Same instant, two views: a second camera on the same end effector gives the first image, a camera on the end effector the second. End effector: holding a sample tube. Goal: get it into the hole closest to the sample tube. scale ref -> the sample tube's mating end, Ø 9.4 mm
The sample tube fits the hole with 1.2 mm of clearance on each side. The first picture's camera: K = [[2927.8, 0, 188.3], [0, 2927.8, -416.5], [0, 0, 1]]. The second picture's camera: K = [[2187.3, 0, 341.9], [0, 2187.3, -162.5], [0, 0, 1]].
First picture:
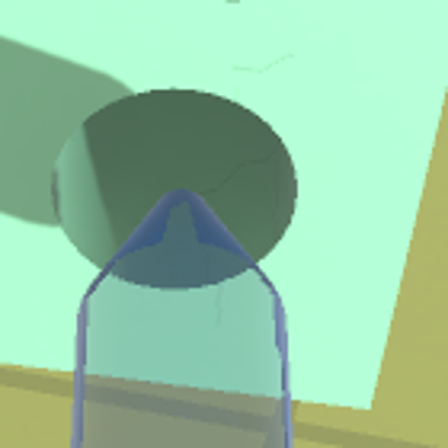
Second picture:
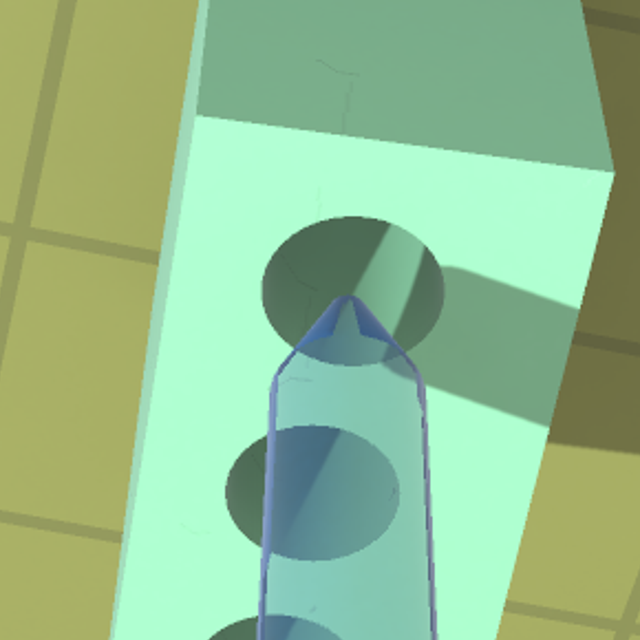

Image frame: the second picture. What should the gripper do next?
It's lined up and straight, so slide it straight in.
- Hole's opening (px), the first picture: x=174, y=190
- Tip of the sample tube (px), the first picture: x=181, y=209
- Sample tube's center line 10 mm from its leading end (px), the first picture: x=181, y=350
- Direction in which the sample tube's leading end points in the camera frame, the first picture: [0.00, -0.43, 0.90]
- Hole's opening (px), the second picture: x=353, y=292
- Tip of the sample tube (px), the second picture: x=348, y=310
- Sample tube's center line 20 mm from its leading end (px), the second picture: x=347, y=536
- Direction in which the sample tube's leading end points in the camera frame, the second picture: [0.00, -0.43, 0.90]
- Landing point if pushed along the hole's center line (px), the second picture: x=347, y=294
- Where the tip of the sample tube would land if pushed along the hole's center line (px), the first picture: x=181, y=188
